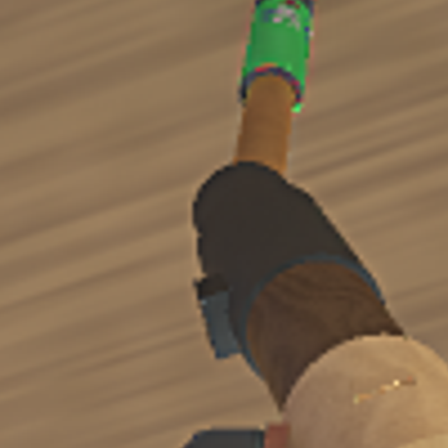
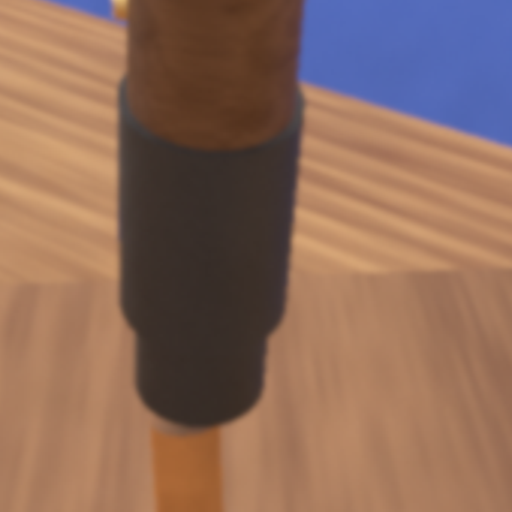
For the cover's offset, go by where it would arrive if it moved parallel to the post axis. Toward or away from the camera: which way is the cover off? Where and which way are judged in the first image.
Toward the camera
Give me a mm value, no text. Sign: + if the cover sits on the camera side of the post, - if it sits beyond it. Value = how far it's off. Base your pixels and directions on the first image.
1.2
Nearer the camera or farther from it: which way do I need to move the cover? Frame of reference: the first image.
Farther from it.
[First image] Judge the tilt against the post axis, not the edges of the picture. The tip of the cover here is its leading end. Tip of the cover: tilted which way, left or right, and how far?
15° to the left
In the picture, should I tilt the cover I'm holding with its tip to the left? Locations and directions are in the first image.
No
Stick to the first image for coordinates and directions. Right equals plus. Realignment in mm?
1.1 mm
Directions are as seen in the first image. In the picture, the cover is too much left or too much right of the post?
Too much left
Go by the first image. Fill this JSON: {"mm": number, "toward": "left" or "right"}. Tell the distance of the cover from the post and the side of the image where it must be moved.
{"mm": 1.1, "toward": "right"}
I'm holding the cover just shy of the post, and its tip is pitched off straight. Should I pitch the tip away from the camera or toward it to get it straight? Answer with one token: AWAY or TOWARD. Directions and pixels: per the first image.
TOWARD
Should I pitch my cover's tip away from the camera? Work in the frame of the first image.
No.
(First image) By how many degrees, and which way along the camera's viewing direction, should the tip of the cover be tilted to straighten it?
14° toward the camera
